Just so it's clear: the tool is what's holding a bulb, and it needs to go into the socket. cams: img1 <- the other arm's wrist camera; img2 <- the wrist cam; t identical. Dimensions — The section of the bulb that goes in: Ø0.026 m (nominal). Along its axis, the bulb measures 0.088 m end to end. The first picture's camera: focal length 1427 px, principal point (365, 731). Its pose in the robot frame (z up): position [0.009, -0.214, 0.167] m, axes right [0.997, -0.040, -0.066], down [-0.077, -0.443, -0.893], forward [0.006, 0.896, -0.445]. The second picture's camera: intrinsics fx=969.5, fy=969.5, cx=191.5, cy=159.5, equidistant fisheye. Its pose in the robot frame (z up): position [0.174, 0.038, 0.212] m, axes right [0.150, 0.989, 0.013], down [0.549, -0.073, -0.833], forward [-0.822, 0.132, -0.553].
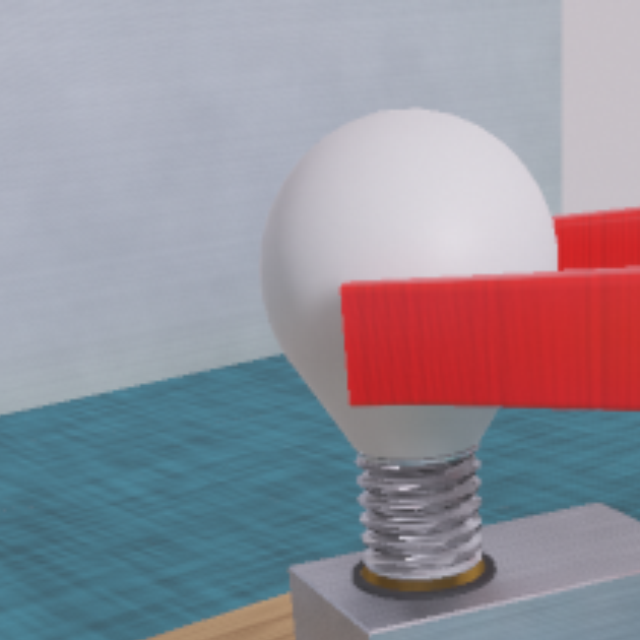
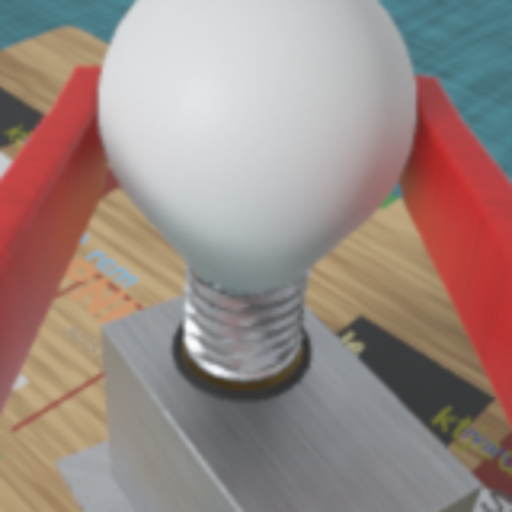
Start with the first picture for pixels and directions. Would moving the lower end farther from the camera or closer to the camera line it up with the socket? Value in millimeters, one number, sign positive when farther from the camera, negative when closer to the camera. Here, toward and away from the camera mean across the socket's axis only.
0
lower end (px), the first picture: (422, 561)
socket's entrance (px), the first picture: (423, 568)
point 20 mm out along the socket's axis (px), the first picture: (418, 477)
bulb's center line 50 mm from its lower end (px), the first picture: (410, 321)
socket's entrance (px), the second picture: (242, 346)
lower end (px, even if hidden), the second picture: (242, 341)
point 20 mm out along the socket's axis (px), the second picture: (246, 277)
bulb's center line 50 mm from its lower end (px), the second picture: (255, 149)
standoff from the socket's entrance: 2 mm
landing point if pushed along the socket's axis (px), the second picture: (242, 346)
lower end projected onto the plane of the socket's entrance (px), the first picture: (423, 568)
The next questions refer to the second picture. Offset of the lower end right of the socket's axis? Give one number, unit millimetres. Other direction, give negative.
0
